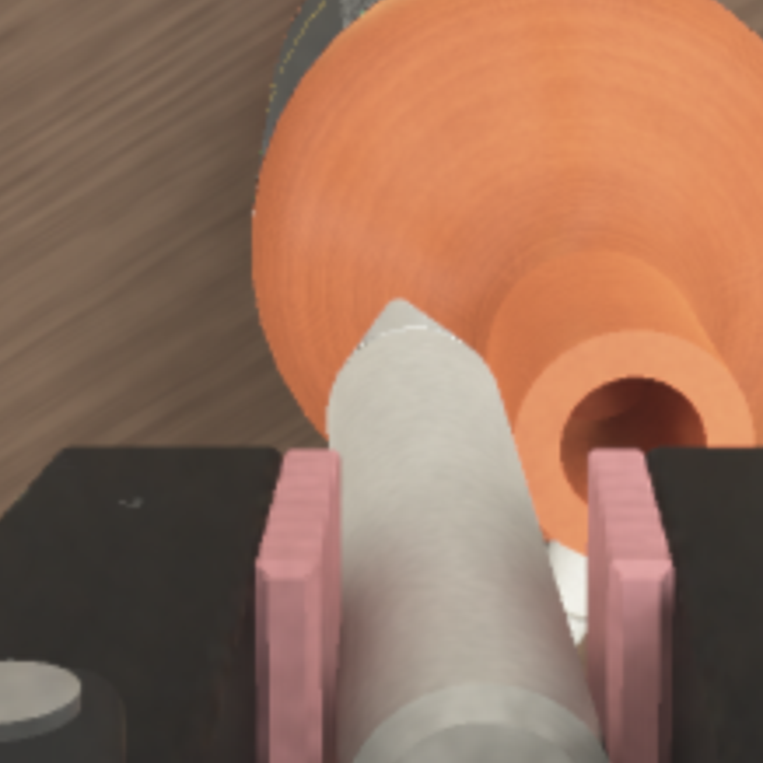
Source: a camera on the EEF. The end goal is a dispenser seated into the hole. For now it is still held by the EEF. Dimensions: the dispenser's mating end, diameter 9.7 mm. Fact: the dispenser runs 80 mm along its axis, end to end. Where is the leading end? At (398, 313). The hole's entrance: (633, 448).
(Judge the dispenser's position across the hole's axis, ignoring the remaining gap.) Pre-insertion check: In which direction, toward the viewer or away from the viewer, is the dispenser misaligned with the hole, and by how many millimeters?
Toward the viewer, 14 mm
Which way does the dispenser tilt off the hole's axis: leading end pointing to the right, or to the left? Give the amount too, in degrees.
1 degree left
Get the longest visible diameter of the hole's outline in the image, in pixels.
148
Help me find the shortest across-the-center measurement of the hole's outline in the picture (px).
141
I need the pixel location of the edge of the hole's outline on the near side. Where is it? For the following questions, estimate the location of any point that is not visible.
(614, 379)
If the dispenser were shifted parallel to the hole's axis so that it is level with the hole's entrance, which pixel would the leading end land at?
(397, 307)
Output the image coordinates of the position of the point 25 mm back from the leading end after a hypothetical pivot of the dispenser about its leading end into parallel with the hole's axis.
(411, 417)
